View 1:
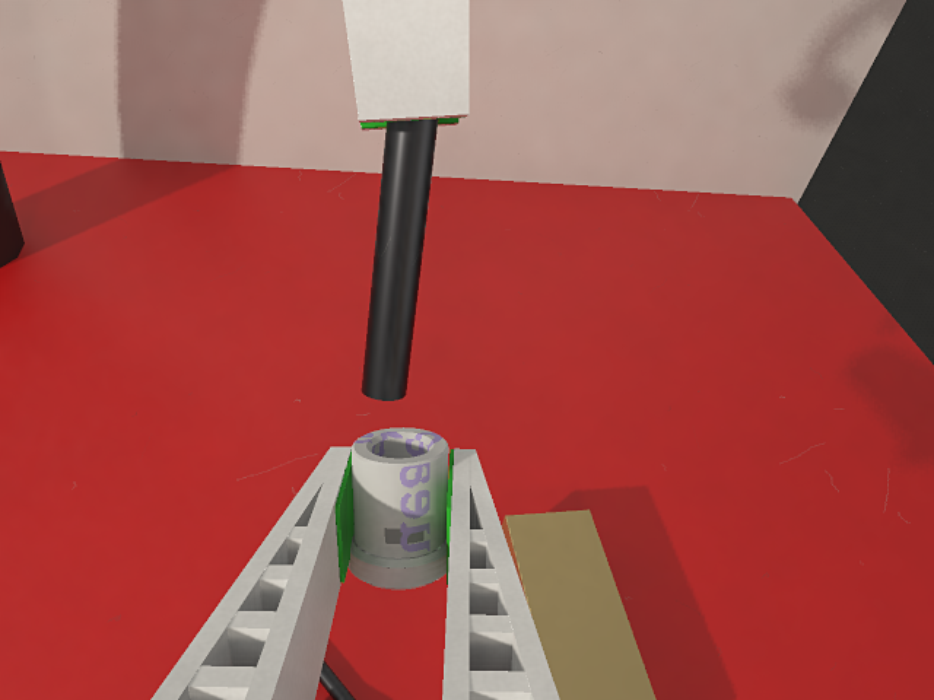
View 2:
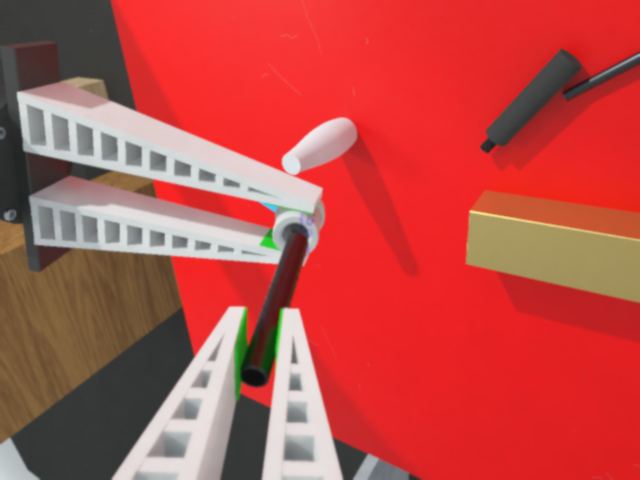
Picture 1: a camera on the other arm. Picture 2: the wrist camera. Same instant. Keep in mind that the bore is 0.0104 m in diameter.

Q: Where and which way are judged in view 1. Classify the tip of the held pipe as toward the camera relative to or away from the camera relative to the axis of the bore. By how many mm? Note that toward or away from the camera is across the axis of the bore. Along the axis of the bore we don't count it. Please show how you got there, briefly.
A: View 1: tip at (383, 391), bore at (400, 444)
View 2: tip at (297, 242), bore at (295, 236)
Let g be the gap along the axis, d the offset away from view 1's camera, and s the offset to the right in view 1
s ≈ -2.8 mm
In view 1 it looks 9.5 mm out along the axis: 0.92 g + 0.39 d = 9.5
In view 2 it looks 1.2 mm across the axis (right is positive): 0.99 d + 0.16 s = 1.2
Solving: g = 9.6 mm, d = 1.7 mm
=> away, 1.7 mm
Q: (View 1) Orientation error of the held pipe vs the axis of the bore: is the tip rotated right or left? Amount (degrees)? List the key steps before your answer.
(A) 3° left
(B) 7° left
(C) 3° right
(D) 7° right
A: Tip at (383, 391)
30 mm back along its center line: (401, 226)
If it were straight, that would be at (380, 223)
The difference has a component of 20.3 px right
At about 6.0 px/mm, that's 20.3 / 6.0 = 3.4 mm
Its tail end leans asin(3.4 / 30) = 7° that way, so its tip points left
=> B
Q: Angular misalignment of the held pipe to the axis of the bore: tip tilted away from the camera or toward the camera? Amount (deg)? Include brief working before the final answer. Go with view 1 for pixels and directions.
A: If it were straight, the held pipe would be seen about 71° from end-on
It's seen about 67° from end-on
Its tail end leans 71 - 67 = 4° toward the camera, so its tip points away from the camera
=> away, 4°
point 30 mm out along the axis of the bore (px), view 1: (398, 281)
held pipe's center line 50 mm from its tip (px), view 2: (265, 341)
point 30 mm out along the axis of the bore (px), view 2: (286, 278)
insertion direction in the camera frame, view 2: [0.05, -0.46, 0.89]
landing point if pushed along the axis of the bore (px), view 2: (300, 230)
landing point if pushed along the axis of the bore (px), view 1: (384, 441)
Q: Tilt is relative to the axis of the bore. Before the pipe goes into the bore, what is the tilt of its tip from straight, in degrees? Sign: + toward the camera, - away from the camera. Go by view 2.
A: +7°
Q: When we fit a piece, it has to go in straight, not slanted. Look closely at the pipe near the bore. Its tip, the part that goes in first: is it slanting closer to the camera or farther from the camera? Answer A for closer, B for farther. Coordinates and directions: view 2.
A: A
